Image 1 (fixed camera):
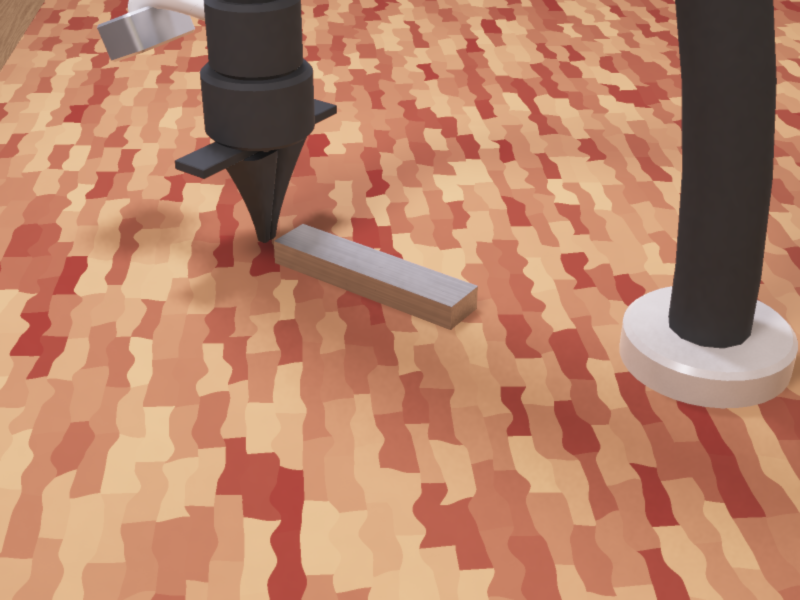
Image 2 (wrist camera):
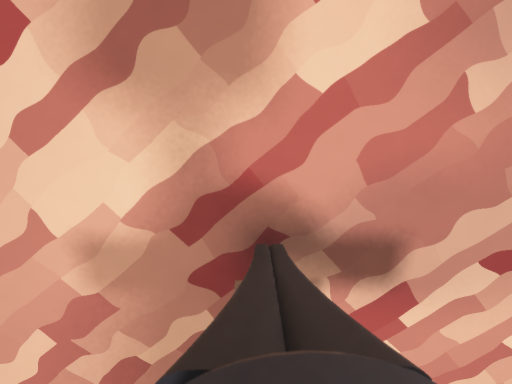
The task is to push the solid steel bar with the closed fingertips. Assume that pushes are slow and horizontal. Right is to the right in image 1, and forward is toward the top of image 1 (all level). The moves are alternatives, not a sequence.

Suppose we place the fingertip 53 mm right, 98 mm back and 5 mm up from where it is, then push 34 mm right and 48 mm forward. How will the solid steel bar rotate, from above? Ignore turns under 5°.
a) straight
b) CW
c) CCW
c

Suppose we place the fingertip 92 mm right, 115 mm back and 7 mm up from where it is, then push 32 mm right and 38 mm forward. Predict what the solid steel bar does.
It slides, and turns counterclockwise by about 20° (seen from above).

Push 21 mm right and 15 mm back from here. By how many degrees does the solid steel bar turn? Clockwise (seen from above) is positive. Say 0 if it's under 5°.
0

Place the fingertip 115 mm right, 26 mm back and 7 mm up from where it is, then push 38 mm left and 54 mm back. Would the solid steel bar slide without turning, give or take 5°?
No.

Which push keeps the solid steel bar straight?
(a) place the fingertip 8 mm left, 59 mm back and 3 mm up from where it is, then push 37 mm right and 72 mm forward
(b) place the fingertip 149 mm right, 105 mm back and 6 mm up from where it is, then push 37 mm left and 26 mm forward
(b)

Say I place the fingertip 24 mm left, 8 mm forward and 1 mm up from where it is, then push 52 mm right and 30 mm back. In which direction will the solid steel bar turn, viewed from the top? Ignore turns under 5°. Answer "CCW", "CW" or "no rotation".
no rotation
